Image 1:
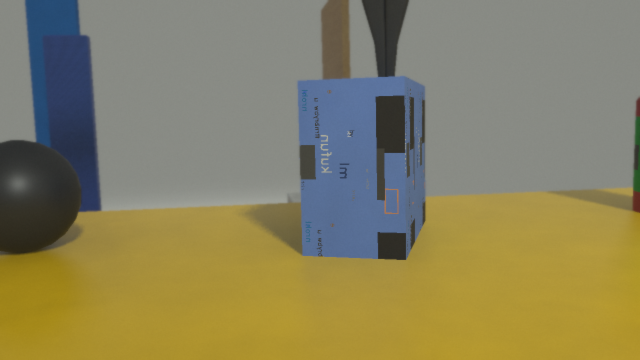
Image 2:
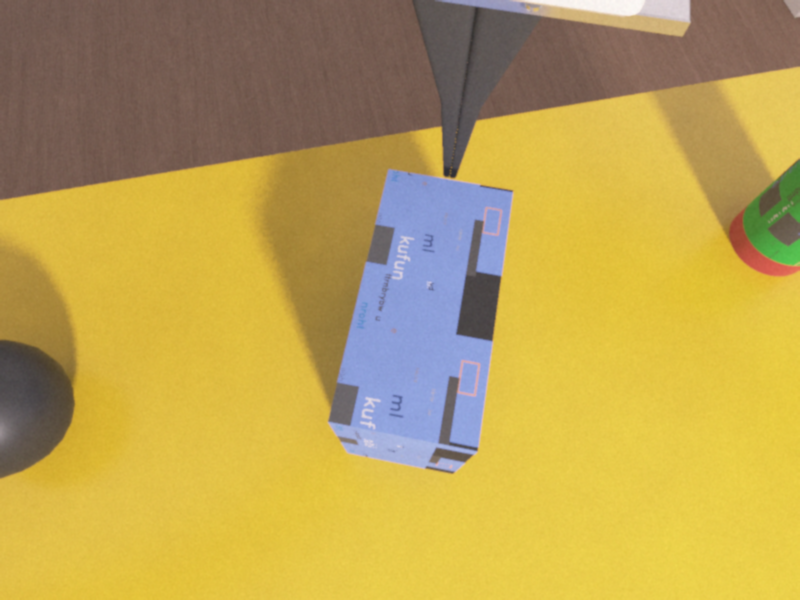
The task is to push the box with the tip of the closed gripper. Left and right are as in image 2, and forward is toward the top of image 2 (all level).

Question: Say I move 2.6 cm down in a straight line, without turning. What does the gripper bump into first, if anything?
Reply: Nothing
